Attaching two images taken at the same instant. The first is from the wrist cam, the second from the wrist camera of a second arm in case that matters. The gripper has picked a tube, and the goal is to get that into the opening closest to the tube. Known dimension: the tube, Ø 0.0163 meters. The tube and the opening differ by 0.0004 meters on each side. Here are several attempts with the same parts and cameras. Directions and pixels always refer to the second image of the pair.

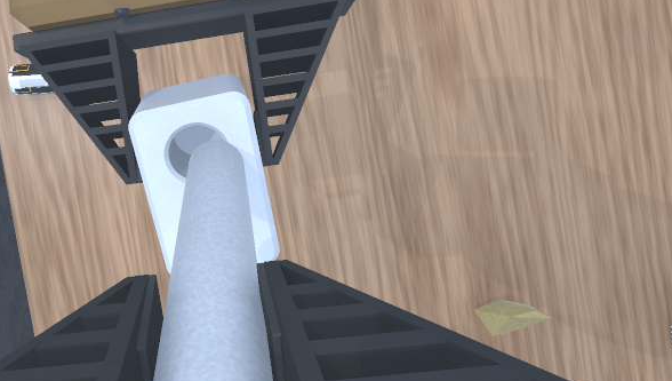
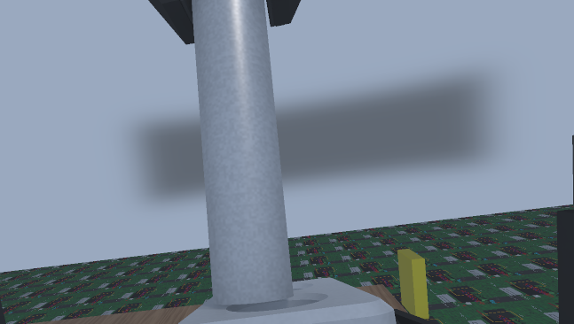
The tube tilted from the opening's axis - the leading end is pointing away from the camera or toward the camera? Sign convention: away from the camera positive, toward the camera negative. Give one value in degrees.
-1
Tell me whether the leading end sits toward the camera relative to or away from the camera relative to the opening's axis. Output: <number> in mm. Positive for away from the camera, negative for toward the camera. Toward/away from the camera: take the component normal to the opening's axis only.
4.8
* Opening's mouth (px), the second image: (277, 301)
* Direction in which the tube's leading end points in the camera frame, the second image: [0.09, 0.99, -0.13]
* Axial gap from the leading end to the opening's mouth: 0.5 mm

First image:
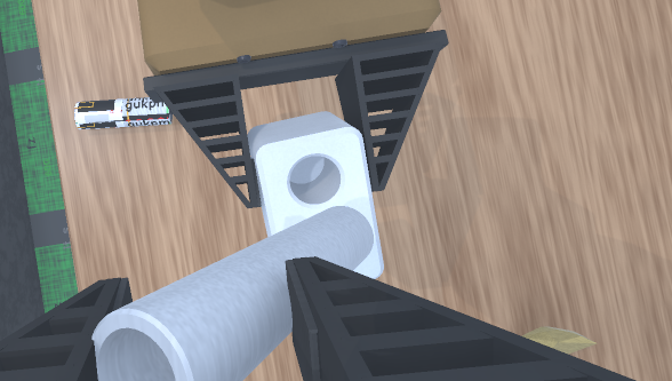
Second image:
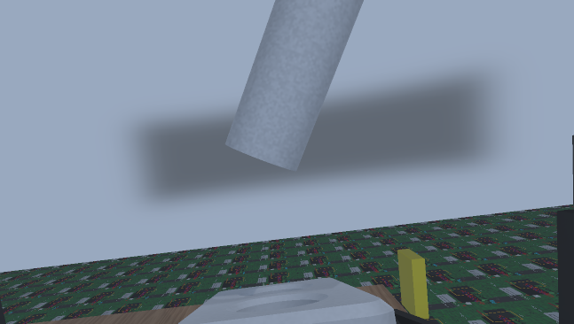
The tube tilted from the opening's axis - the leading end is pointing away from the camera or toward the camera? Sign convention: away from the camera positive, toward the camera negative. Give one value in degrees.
18
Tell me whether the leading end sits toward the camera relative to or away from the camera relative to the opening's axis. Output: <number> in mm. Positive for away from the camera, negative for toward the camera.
5.9
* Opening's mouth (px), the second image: (277, 301)
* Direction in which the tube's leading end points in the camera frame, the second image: [-0.35, 0.92, 0.20]
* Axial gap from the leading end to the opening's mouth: 29.8 mm

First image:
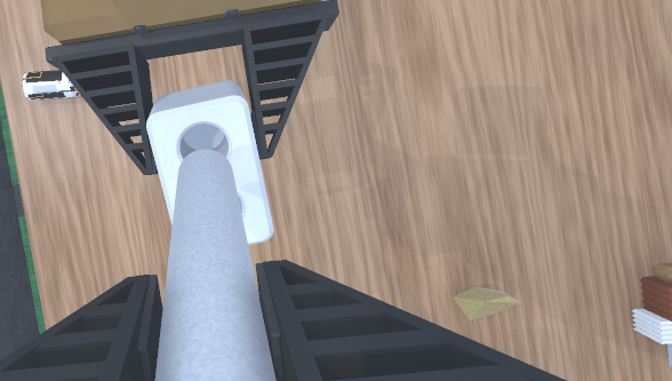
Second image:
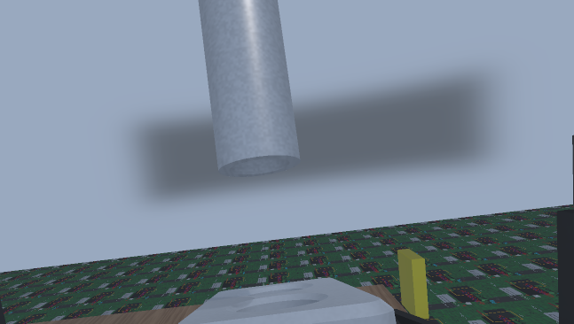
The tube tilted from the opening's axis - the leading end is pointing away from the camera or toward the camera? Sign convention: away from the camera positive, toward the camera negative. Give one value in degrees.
0
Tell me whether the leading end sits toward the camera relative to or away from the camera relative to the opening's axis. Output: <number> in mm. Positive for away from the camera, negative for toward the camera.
0.0
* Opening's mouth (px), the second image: (277, 301)
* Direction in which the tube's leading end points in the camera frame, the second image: [0.13, 0.99, -0.10]
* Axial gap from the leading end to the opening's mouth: 26.4 mm

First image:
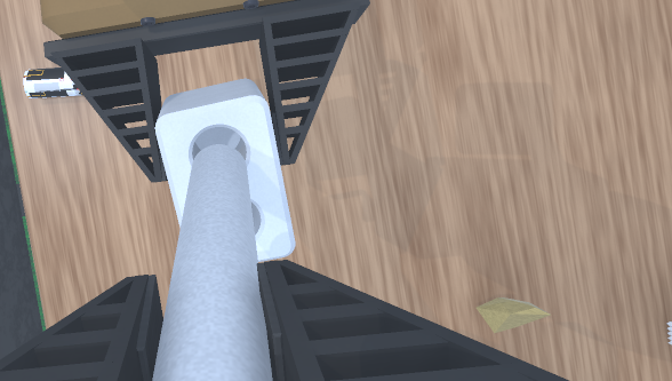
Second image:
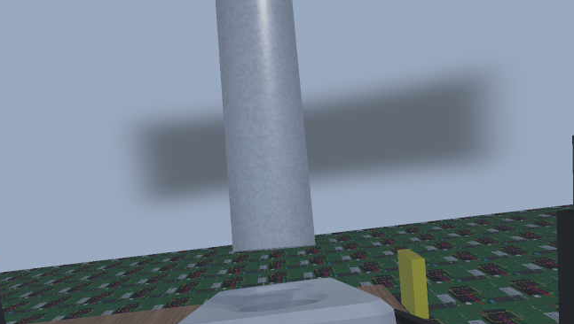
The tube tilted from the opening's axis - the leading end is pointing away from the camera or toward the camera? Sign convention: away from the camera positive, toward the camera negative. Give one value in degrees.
-1
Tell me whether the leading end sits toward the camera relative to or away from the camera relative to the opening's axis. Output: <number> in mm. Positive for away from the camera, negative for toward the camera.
1.6
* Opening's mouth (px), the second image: (277, 301)
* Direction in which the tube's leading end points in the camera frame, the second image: [0.08, 0.99, -0.11]
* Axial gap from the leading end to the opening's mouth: 10.0 mm

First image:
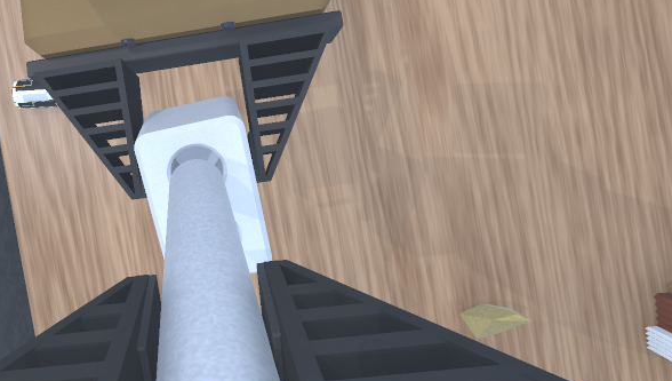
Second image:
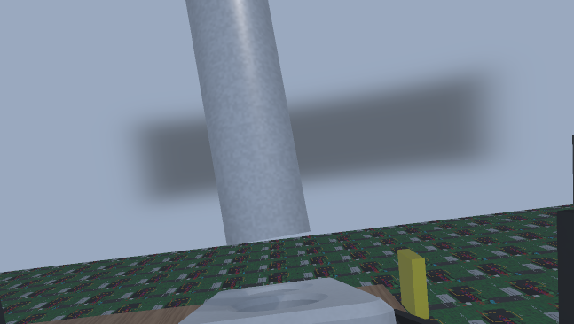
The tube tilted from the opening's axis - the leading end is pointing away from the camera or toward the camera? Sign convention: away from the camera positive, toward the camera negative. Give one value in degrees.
2
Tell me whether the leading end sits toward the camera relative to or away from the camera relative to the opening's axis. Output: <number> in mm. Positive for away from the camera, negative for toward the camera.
-0.4
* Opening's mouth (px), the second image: (277, 301)
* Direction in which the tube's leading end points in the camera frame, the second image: [0.17, 0.98, -0.06]
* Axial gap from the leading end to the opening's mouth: 12.1 mm
